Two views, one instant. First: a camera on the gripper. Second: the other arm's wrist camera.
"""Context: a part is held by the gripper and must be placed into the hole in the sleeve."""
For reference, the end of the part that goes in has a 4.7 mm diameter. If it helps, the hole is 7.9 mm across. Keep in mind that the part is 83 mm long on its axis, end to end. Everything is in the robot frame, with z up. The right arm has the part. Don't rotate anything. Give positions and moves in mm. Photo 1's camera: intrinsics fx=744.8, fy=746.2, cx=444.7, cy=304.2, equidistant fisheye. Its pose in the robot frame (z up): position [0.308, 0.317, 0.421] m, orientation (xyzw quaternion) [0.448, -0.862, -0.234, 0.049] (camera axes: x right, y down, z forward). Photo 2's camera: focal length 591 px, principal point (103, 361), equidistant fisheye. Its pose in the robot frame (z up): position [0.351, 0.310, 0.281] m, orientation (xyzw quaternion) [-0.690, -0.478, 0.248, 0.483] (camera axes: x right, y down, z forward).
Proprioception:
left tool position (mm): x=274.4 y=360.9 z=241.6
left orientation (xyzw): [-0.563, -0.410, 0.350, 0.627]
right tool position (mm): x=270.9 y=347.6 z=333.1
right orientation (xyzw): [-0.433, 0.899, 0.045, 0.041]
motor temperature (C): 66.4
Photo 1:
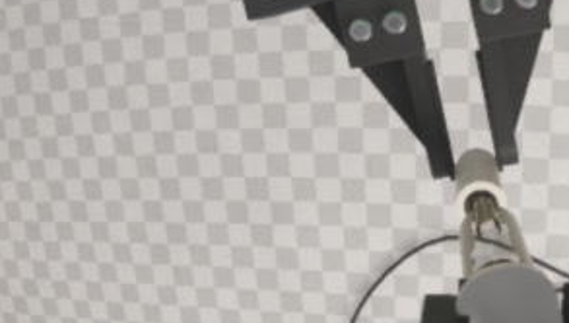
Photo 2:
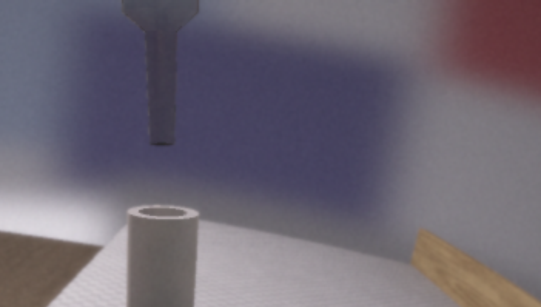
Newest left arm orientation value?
[-0.563, -0.410, 0.350, 0.627]
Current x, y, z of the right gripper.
x=270.9 y=347.6 z=333.1
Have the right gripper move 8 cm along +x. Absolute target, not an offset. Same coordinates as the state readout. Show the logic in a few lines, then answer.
Now at x=270.9 y=347.6 z=333.1
Move by x=80.0 y=0.0 z=0.0
x: 270.9 + 80.0 = 350.9
y: 347.6 + 0.0 = 347.6
z: 333.1 + 0.0 = 333.1
Answer: x=350.9 y=347.6 z=333.1
